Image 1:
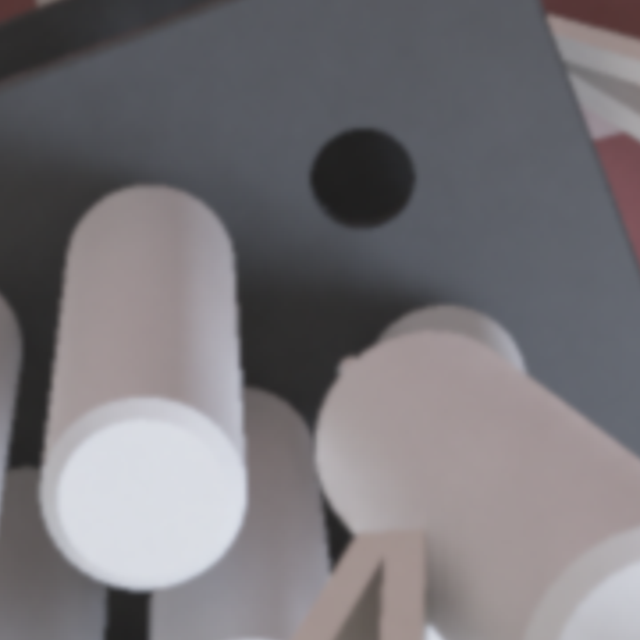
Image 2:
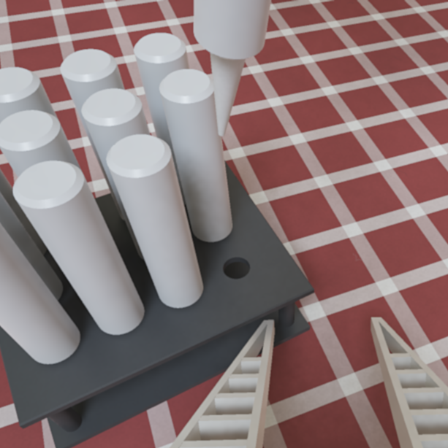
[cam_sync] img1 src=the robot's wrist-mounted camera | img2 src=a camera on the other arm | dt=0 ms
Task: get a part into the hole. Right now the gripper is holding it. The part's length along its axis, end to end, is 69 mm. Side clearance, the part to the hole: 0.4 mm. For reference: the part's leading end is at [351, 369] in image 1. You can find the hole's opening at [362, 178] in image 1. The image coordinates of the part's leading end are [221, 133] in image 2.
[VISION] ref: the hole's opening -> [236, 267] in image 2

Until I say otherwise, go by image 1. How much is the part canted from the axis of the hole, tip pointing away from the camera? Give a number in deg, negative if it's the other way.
7.3
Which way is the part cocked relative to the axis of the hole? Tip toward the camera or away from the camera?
Away
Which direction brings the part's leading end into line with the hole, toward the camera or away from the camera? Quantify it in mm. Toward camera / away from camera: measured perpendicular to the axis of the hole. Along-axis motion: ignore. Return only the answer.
1 mm away
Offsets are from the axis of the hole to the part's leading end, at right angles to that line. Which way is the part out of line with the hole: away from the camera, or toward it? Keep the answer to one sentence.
It is out of line toward the camera.
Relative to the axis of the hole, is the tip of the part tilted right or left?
Left
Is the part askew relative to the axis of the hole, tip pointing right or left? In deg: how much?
8.6 deg left
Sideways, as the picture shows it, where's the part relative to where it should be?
Too far left
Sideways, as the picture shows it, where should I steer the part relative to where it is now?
Further right
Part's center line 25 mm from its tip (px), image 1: [437, 452]
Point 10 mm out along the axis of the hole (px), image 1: [370, 217]
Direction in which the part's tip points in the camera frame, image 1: [-0.22, -0.14, 0.97]
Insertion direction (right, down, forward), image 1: [-0.10, -0.29, 0.95]
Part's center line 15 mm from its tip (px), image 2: [226, 73]
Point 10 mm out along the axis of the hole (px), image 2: [233, 245]
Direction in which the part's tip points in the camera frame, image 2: [-0.22, 0.46, 0.86]
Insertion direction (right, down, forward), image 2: [-0.05, 0.56, 0.83]
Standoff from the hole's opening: 44 mm
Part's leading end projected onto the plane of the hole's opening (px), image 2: [237, 259]
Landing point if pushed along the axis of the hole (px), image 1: [320, 174]
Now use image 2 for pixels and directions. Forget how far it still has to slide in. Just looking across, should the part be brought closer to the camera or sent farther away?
closer
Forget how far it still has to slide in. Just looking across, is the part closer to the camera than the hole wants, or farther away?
farther away
